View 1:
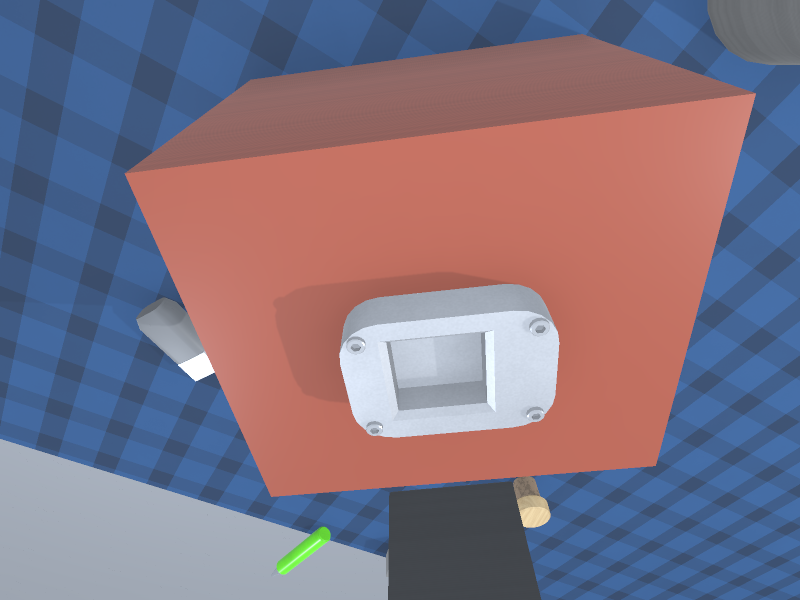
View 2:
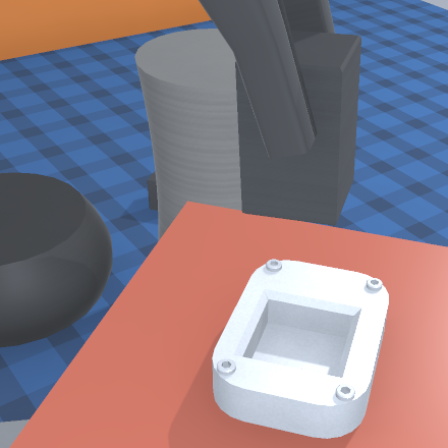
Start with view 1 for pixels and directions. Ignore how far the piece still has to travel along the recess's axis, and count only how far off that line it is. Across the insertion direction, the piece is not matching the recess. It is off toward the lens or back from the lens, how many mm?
Toward the lens, 2.4 mm.

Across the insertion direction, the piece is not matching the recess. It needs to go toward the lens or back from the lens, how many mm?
Back from the lens, 2.4 mm.

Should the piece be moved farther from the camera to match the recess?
Yes

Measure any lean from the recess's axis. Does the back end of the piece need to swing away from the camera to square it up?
Yes

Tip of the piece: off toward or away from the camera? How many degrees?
Away, 3°
